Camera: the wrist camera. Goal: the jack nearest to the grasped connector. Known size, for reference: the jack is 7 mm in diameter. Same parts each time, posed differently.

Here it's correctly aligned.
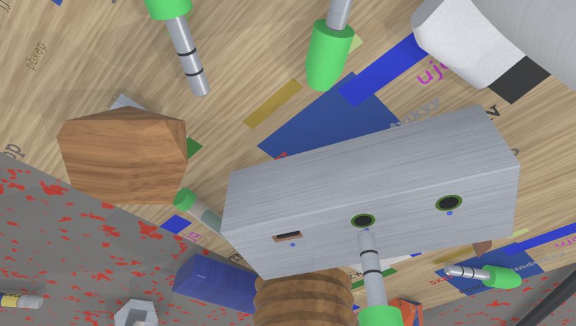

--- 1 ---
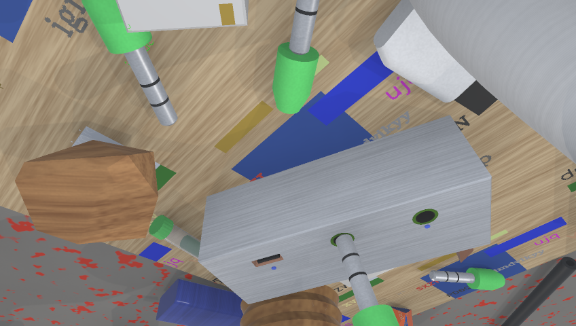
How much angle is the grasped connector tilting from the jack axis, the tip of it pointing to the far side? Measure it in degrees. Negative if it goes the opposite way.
0
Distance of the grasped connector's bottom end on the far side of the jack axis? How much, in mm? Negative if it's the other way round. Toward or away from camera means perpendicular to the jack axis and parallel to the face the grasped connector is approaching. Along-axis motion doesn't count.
-2.1
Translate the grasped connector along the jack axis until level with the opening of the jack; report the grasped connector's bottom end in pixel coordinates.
(342, 236)

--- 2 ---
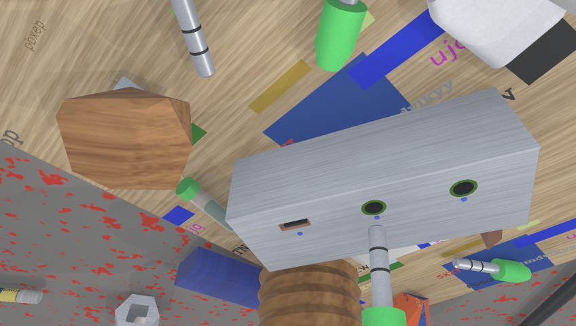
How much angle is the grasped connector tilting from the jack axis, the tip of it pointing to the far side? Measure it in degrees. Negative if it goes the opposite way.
-4
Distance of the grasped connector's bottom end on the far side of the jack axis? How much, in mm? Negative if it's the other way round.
3.3
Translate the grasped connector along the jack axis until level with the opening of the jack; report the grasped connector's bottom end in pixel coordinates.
(373, 213)

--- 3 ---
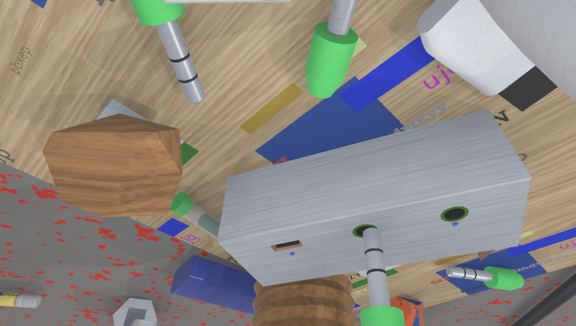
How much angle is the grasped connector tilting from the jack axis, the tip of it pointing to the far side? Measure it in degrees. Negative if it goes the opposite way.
0
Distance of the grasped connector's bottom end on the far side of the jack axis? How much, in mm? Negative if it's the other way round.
-0.3
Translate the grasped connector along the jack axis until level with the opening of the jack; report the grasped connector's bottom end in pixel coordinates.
(371, 229)

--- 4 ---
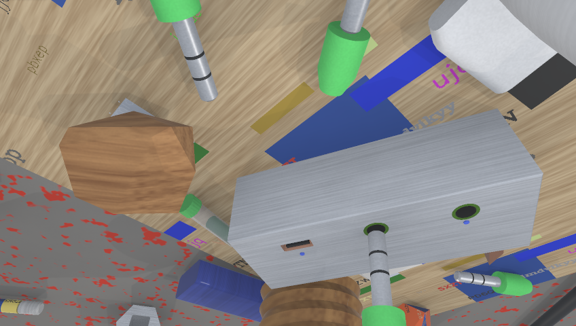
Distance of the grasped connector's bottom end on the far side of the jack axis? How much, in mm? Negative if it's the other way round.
1.4
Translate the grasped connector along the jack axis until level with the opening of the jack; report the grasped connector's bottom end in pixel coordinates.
(375, 232)

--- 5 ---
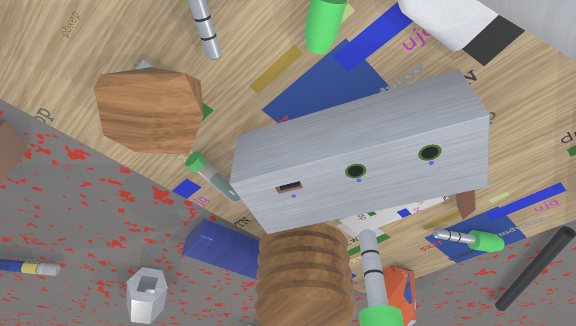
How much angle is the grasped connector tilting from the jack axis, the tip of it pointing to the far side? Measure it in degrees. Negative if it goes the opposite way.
0
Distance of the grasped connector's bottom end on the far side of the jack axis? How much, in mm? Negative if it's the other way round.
0.1
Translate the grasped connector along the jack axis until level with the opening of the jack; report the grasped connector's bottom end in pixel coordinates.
(355, 171)

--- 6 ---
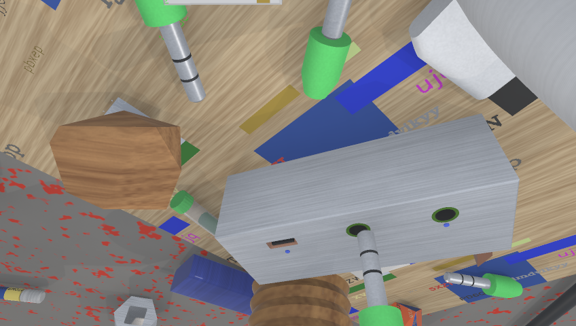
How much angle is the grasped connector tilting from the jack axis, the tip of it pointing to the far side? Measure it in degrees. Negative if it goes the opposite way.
0
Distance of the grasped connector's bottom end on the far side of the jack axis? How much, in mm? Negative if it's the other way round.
-0.8
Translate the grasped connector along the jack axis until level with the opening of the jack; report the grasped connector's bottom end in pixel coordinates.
(364, 228)

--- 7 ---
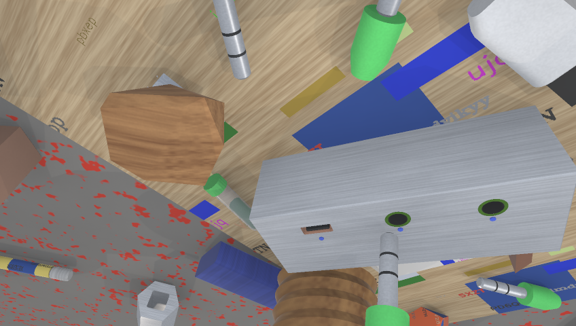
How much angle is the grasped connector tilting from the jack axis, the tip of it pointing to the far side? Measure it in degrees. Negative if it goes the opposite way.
2
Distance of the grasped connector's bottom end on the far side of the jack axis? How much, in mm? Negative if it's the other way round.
4.5
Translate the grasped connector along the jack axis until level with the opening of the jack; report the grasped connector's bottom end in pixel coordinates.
(388, 227)
